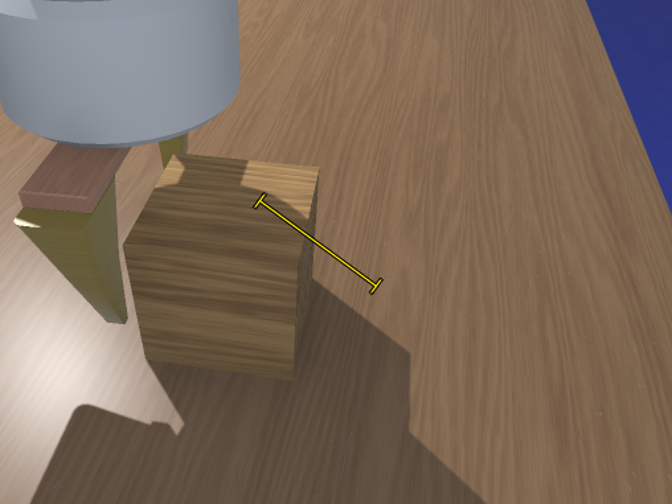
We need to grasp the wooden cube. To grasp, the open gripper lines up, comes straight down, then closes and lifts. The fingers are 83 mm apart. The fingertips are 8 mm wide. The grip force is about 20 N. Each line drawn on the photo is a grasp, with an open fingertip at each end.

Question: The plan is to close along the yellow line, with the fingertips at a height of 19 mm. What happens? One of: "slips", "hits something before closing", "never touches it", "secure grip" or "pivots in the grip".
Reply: slips
